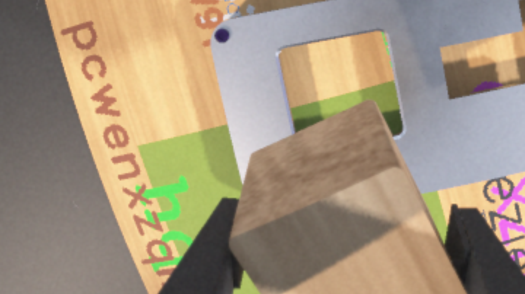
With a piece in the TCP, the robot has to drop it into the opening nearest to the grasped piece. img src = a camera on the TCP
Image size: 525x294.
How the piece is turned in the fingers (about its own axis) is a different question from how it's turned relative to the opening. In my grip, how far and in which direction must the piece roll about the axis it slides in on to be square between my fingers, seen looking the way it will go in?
29° clockwise
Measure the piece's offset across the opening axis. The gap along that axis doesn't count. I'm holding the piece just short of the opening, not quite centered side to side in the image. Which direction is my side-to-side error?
Rightward.
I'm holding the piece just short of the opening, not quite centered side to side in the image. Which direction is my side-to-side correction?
Leftward.
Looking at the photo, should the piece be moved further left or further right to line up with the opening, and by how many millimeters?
Further left, 2 mm
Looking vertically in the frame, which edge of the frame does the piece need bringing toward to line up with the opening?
The top edge
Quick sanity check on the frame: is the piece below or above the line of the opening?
Below
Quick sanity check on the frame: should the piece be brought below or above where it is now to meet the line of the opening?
Above
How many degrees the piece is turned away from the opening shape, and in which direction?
15° counterclockwise
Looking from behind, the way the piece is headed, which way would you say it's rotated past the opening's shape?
Counterclockwise.
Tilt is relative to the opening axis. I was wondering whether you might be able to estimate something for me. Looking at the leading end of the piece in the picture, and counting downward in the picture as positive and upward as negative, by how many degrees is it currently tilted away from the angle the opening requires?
-3°
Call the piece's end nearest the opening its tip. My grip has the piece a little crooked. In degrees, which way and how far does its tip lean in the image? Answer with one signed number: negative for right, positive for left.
6°
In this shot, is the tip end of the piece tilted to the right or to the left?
It's tilted to the left.
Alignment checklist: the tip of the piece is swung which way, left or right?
left
